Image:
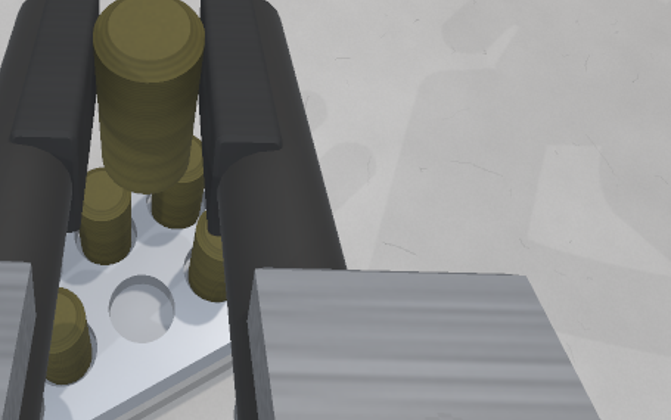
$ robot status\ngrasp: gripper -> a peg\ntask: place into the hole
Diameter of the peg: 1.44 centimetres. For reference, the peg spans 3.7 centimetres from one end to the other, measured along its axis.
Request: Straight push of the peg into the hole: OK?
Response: Yes. It's lined up and straight, so push it straight in.
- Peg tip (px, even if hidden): (145, 158)
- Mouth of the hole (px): (141, 308)
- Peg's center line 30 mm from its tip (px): (148, 55)
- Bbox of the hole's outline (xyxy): [108, 274, 174, 343]
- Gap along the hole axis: 87 mm
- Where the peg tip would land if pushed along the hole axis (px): (141, 311)
